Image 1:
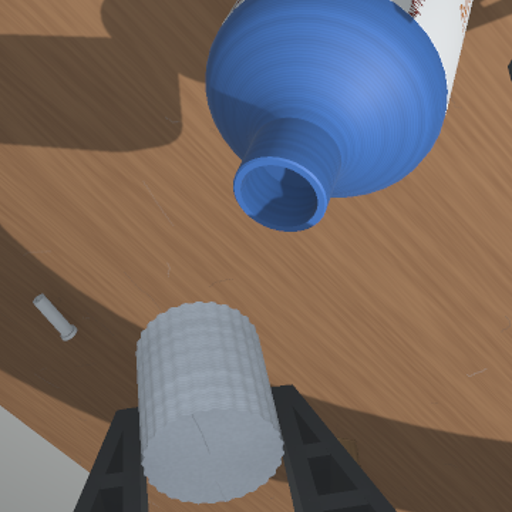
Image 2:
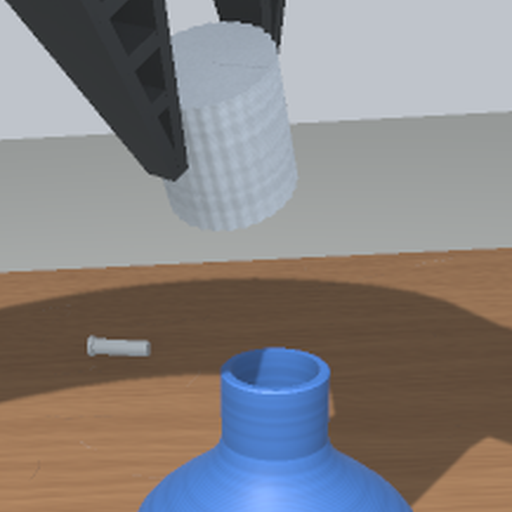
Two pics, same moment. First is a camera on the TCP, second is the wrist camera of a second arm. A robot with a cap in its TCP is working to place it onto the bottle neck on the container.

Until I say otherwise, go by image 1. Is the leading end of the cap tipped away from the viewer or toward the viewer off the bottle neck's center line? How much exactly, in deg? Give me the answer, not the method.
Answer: Away, 17°

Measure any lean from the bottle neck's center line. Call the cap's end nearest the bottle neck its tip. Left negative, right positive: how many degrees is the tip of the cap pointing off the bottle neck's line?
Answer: -22°

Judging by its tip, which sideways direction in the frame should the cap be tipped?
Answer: Right

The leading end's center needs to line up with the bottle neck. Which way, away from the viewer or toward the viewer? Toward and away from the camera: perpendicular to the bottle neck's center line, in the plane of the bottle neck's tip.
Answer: Toward

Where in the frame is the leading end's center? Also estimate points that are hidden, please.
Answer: [198, 349]

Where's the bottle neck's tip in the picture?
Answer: [278, 196]

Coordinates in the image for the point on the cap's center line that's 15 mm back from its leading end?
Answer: [205, 401]

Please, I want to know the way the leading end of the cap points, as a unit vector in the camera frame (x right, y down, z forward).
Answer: [-0.11, -0.57, 0.81]

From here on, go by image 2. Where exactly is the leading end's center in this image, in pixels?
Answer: [232, 186]

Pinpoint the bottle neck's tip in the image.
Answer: [274, 368]

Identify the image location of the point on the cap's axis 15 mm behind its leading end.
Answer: [218, 126]

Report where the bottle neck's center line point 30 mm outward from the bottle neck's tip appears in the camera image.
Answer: [275, 222]

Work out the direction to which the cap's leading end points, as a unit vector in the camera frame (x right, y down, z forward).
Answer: [0.26, 0.63, 0.73]

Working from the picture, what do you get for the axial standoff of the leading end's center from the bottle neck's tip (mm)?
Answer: 32.6 mm

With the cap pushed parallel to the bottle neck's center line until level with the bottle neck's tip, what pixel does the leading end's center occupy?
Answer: [234, 335]

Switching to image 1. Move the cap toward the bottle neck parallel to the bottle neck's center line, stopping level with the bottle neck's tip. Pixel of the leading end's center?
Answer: [244, 245]

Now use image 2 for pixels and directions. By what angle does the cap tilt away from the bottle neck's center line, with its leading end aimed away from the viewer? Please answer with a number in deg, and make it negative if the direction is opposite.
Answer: 26

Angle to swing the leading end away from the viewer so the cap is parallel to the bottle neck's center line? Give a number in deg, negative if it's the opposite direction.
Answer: -26
